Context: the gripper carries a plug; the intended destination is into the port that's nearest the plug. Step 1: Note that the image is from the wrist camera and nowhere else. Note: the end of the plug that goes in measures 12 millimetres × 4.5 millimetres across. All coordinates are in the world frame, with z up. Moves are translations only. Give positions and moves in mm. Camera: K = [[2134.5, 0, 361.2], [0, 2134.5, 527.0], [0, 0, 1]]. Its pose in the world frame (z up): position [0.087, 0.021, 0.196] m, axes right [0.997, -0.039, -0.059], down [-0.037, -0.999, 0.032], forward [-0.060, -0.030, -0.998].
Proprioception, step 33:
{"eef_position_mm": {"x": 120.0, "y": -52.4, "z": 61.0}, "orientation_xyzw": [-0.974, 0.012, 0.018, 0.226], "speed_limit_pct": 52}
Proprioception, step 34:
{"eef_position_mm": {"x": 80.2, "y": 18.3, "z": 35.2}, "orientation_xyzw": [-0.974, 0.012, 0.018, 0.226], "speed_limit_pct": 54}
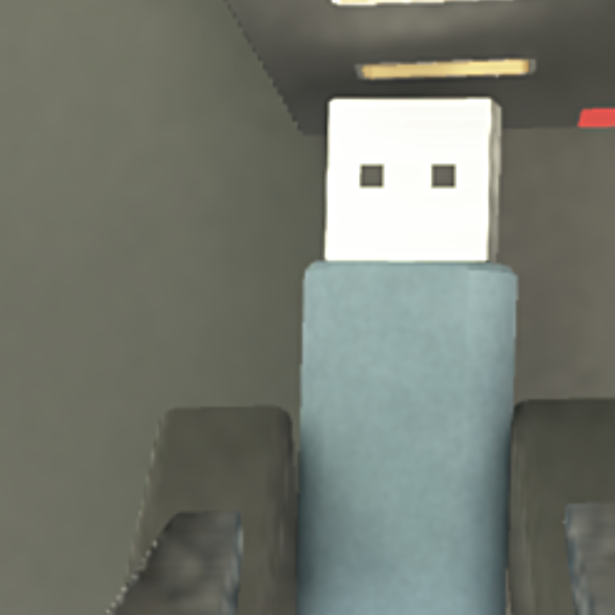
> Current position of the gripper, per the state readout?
{"x": 80.2, "y": 18.3, "z": 35.2}
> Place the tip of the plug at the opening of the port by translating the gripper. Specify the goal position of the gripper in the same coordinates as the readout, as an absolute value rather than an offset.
{"x": 82.4, "y": 21.5, "z": 30.1}
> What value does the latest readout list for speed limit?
54%
